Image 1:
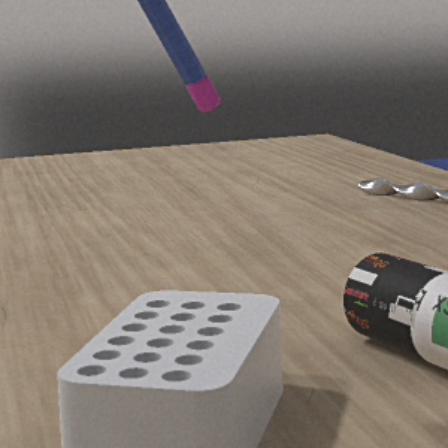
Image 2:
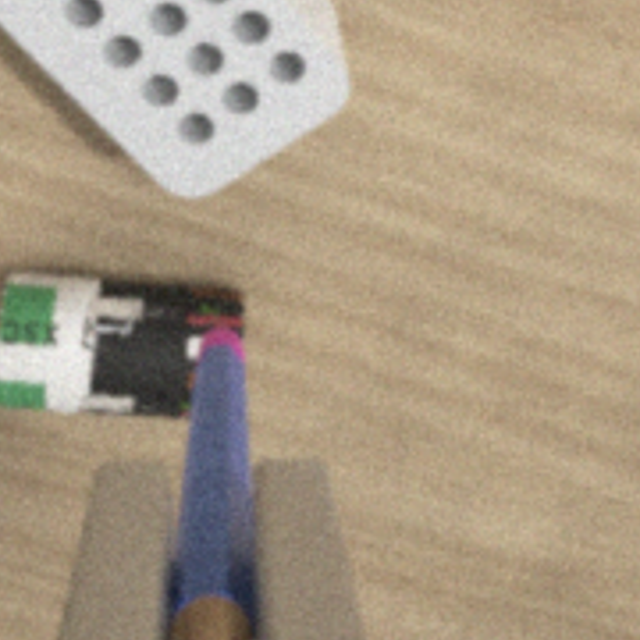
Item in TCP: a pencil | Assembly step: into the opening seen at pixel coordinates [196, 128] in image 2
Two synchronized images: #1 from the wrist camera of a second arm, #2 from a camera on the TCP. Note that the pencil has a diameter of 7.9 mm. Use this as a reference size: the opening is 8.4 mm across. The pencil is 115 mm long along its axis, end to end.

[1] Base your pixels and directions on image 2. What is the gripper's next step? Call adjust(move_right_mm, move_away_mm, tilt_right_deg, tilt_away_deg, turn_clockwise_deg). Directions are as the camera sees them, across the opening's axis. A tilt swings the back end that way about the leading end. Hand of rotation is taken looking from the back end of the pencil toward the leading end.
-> adjust(-5.1, 0.3, 1, 32, 0)
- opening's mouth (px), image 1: (229, 307)
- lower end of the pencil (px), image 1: (210, 106)
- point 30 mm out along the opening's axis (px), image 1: (225, 218)
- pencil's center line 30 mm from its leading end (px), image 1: (169, 32)
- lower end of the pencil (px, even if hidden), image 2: (221, 350)
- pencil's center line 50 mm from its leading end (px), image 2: (217, 438)
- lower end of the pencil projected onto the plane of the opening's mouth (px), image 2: (219, 127)
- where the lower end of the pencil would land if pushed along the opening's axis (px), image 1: (219, 303)
